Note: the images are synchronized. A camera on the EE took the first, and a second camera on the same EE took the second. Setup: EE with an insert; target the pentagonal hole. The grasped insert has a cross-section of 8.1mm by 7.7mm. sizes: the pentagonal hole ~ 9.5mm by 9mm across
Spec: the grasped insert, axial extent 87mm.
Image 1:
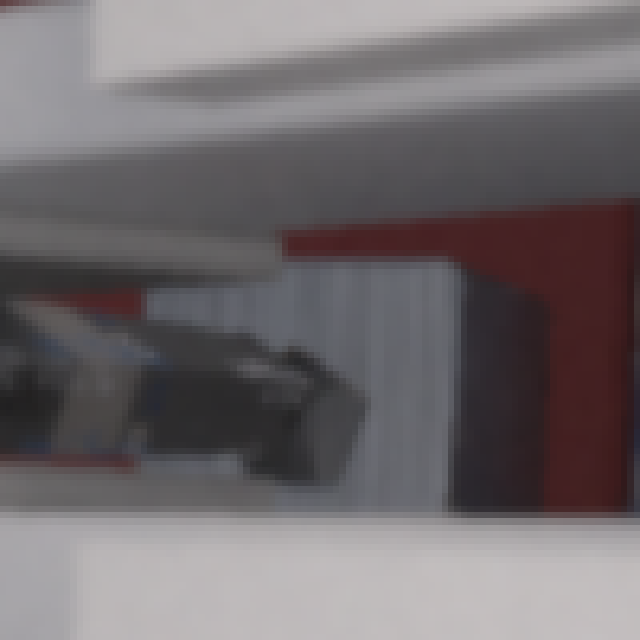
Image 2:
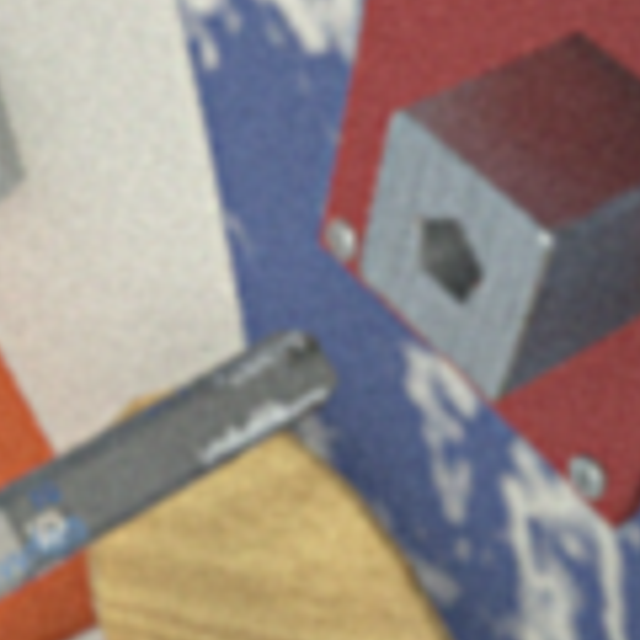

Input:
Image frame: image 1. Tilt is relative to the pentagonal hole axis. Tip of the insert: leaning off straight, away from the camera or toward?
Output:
Away
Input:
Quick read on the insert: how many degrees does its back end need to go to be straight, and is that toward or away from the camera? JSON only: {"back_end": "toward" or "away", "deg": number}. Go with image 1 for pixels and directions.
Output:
{"back_end": "away", "deg": 2}
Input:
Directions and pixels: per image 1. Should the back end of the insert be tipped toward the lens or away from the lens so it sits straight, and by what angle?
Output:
Away from the lens, 2°
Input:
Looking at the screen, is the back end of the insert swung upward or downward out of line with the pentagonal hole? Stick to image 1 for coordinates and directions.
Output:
downward
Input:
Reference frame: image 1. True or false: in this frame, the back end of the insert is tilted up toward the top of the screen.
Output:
False
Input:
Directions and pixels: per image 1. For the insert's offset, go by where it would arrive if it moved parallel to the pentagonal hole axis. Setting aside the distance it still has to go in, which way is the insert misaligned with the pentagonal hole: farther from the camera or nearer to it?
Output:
Nearer
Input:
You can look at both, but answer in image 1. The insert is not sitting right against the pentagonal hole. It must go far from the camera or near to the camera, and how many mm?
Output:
Far from the camera, by 4 mm.
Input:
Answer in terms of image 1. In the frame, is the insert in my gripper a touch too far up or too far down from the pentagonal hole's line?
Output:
up
